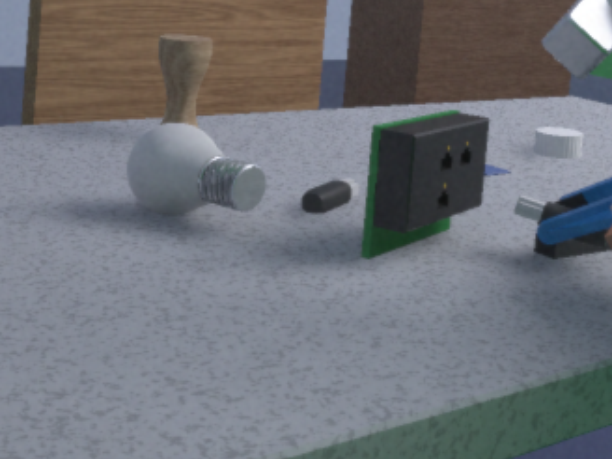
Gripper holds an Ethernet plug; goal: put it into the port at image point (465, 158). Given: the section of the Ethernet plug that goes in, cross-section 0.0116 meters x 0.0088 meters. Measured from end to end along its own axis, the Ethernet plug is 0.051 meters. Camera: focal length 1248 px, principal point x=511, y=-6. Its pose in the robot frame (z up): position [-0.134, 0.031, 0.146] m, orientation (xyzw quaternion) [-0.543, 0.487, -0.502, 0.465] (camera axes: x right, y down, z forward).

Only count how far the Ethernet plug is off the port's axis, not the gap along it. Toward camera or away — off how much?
14.3 mm away from the camera.
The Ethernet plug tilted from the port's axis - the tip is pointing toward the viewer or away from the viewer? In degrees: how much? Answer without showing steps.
14.6° toward
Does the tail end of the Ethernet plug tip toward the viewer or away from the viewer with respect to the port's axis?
away
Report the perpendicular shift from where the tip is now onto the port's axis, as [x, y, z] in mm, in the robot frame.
[-8.5, 4.0, 21.9]
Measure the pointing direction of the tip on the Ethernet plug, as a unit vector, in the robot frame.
[0.22, 0.96, 0.18]
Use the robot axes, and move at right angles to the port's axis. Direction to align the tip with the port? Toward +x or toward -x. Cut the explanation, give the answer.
-x
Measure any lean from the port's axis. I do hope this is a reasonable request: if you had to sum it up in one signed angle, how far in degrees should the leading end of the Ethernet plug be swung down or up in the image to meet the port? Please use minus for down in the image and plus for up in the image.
-7.0°
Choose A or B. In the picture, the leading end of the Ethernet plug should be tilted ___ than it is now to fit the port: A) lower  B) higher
A
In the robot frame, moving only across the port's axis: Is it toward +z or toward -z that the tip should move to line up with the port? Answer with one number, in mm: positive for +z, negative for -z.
21.9
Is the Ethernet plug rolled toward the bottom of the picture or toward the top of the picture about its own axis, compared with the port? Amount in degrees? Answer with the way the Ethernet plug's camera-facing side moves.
Hard to tell from this view: probably between 15.0° up and 25.0° down. A closer look or another angle would help.
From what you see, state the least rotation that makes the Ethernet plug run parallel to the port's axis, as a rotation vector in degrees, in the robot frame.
[-9, 4, -12]
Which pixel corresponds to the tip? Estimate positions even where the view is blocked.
x=517, y=205
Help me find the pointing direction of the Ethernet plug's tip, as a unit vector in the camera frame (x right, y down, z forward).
[-0.93, -0.28, 0.22]
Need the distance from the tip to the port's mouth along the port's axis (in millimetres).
29.1
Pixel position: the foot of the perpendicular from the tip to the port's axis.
x=513, y=167
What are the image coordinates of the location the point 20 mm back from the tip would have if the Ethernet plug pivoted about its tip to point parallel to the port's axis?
x=551, y=212
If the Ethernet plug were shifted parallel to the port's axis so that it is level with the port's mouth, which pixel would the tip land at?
x=470, y=195
